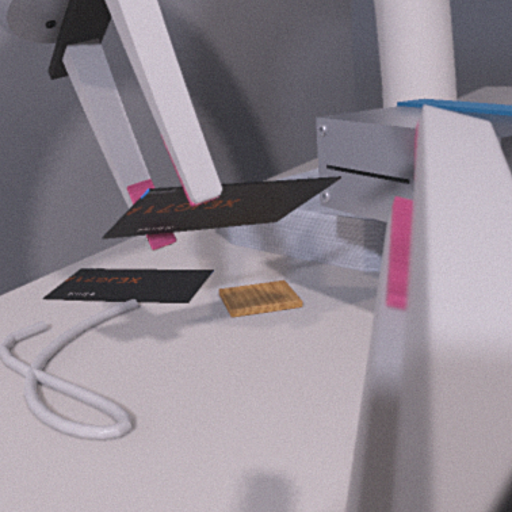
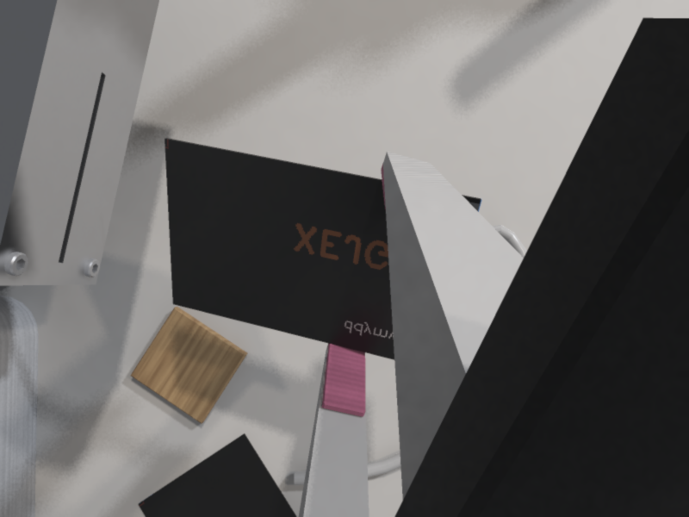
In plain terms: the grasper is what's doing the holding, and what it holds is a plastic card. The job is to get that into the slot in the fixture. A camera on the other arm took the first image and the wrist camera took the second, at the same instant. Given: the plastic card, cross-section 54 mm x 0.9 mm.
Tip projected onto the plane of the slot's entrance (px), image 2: [92, 212]
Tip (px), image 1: [307, 200]
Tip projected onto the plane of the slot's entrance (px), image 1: [349, 191]
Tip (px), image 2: [169, 228]
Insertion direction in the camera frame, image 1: [0.73, -0.14, 0.67]
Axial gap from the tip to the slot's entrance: 24.1 mm
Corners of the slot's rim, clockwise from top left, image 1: [326, 164], [409, 179], [409, 184], [327, 168]
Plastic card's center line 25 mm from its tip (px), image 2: [247, 245]

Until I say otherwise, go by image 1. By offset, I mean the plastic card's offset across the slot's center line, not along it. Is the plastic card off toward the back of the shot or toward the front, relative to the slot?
Toward the back
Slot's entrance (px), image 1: [365, 173]
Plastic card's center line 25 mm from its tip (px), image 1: [258, 204]

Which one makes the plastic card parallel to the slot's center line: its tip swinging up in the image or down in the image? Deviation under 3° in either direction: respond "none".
Up
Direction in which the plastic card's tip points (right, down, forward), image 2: [-0.97, -0.21, 0.15]
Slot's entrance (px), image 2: [82, 167]

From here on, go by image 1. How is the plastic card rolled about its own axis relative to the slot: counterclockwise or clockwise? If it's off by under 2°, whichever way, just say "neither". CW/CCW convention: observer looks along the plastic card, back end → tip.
Counterclockwise

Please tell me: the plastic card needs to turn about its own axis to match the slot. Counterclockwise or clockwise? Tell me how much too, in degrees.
29.6° clockwise
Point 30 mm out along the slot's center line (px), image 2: [184, 187]

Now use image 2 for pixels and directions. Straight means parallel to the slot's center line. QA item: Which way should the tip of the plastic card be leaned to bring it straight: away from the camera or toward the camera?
The tip should be leaned 6.0° toward the camera.

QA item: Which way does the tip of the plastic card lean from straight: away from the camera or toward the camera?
The tip leans 6.0° away from the camera.
